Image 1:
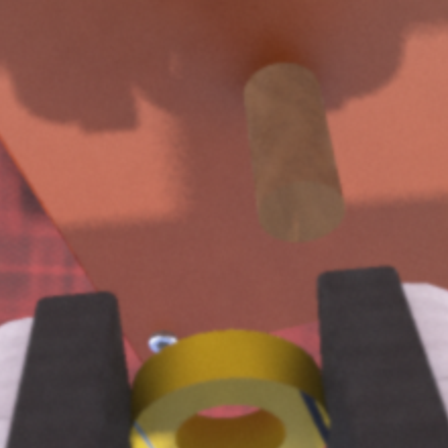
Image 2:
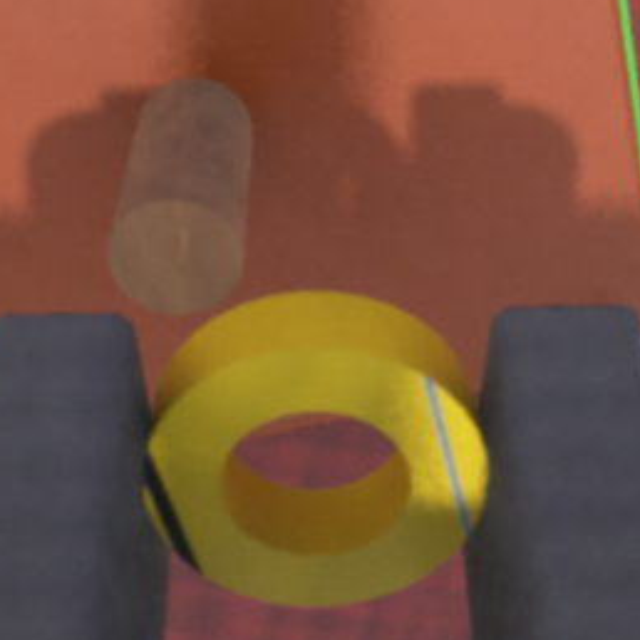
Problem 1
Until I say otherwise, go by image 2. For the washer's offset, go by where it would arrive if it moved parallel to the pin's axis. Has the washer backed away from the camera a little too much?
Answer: No

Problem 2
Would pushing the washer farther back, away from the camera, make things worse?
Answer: No

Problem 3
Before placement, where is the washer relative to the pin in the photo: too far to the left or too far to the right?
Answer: It's too far to the right.

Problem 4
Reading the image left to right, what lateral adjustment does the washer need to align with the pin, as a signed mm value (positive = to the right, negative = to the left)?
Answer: -9.1 mm

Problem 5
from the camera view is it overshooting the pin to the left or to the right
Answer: to the right
